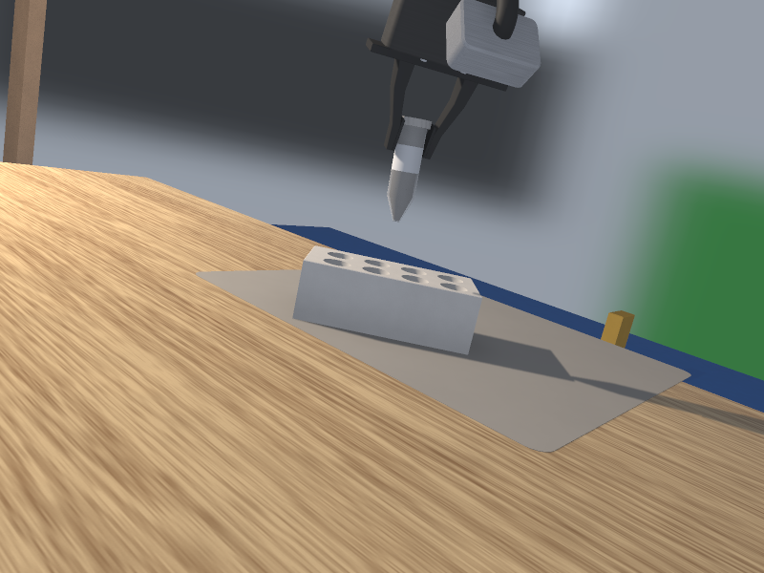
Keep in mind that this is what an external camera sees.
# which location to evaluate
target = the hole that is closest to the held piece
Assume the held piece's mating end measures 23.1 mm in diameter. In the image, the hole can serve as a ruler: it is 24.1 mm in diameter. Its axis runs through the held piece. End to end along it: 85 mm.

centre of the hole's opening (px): (376, 270)
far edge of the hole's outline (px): (376, 268)
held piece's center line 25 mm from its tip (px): (401, 191)
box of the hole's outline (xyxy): [362, 266, 389, 274]
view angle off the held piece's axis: 84°
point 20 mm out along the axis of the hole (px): (380, 248)
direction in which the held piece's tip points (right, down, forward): [-0.17, 0.96, 0.21]
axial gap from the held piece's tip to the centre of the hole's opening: 0.0450 m
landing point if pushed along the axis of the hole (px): (385, 272)
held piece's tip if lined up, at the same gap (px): (387, 219)

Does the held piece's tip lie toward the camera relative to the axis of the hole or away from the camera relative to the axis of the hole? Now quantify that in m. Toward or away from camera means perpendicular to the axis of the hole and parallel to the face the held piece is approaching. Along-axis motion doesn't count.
Unclear from this view: probably between 0.0030 m toward and 0.0160 m away. I'd look again from closer, or from another side.

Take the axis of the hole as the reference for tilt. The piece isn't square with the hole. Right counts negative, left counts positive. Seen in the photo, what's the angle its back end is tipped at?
2°

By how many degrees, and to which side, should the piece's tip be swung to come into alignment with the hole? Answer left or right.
2 degrees, left

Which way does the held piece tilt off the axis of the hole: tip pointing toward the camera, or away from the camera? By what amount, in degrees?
0°
